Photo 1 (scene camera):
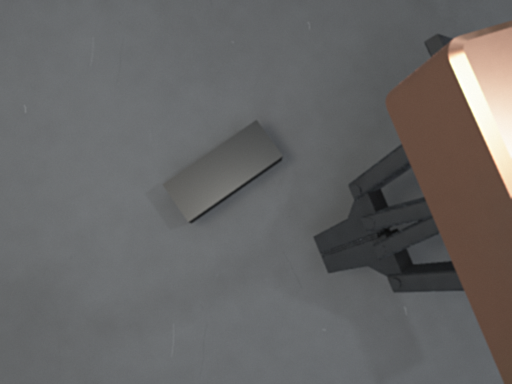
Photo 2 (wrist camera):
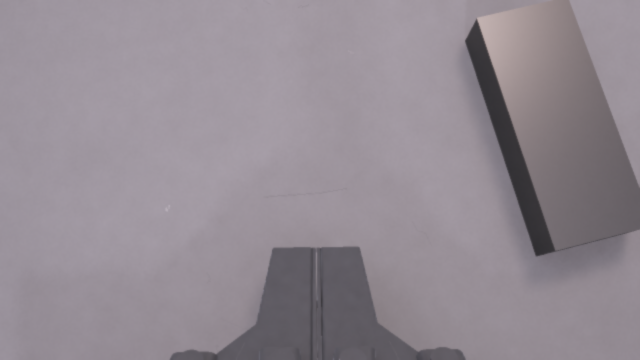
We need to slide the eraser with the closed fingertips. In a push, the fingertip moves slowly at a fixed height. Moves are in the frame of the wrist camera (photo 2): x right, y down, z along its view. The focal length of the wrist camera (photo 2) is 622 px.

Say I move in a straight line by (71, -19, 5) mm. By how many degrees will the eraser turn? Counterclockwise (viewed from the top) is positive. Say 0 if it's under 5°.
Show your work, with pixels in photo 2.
The push goes from (316, 270) to (637, 181).
In photo 2, it goes mostly right.
The center of mass is at (551, 126).
The push's line passes below the center of mass.
Pushing right, below the center of mass, turns it counterclockwise.
Answer: 53

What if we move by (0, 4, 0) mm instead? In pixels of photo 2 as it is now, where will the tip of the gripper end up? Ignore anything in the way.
(316, 289)

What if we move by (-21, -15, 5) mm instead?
(222, 201)
